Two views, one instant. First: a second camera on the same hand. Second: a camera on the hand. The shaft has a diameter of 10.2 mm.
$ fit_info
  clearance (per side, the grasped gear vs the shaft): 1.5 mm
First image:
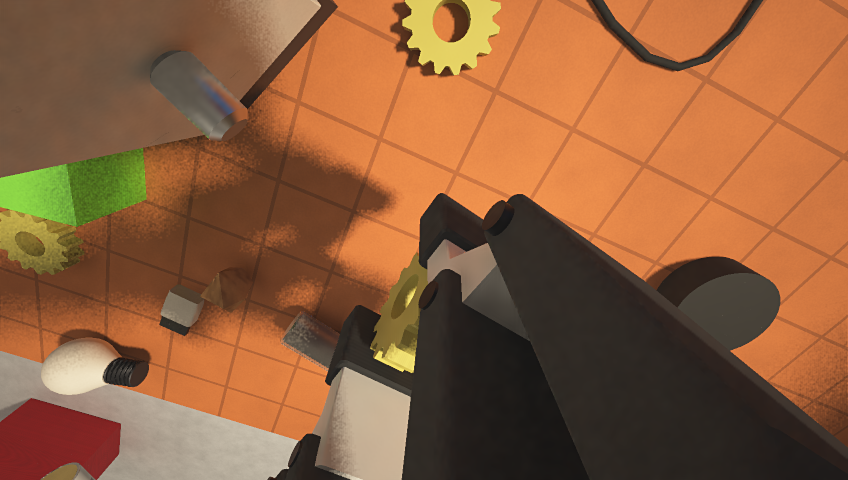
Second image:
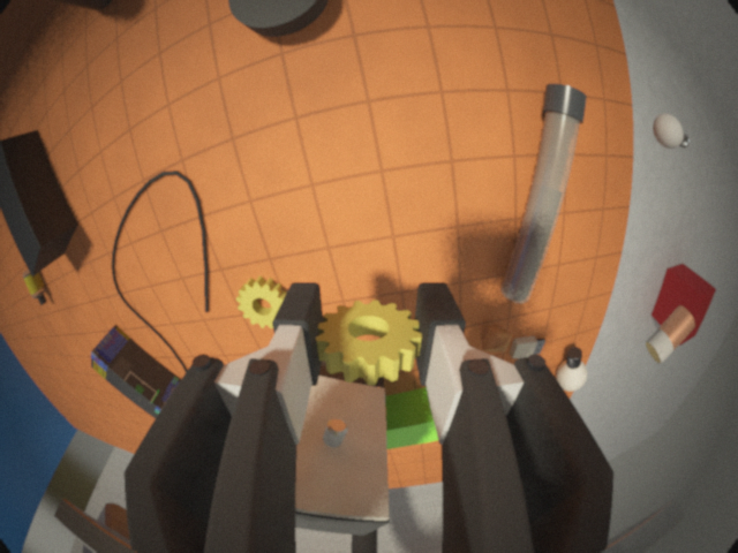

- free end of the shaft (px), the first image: [234, 130]
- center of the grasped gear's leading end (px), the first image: [404, 296]
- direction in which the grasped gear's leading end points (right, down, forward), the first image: [-0.83, -0.50, -0.25]
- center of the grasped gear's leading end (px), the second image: [368, 347]
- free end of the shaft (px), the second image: [338, 425]
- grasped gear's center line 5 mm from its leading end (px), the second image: [368, 335]
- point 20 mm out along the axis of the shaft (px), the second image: [347, 403]
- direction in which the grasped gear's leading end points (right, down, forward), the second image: [0.00, 0.89, 0.45]
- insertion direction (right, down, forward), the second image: [-0.27, 0.84, 0.47]
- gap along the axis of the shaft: 54.8 mm
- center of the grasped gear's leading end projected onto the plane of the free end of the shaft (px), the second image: [336, 426]
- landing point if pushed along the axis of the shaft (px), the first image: [235, 128]
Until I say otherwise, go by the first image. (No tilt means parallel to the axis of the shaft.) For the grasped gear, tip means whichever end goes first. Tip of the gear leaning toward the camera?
No
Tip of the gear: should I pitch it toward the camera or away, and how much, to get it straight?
Toward, 5.1°
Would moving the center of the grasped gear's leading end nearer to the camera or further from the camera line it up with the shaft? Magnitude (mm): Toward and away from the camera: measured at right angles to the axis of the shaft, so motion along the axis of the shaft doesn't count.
further, 0.8 mm
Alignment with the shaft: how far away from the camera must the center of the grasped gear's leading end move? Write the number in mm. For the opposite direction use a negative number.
0.8
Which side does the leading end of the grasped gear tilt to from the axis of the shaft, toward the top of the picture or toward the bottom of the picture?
down
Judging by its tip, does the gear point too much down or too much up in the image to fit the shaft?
down
